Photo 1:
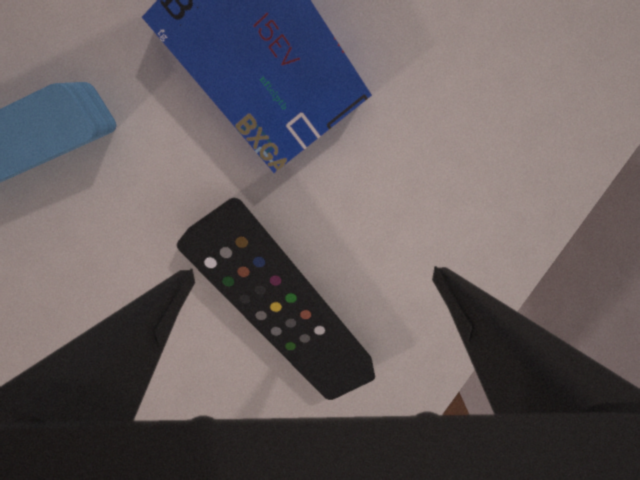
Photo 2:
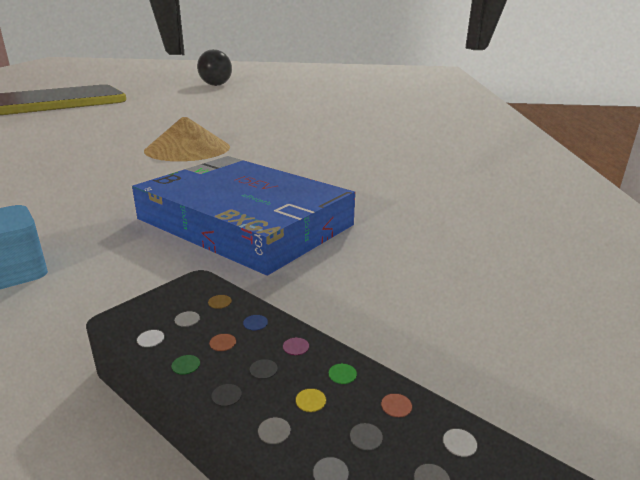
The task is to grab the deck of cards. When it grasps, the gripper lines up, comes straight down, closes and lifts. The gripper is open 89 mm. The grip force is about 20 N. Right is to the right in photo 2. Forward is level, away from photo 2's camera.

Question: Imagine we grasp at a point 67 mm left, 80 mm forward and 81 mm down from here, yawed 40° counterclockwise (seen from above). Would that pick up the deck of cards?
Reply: Yes
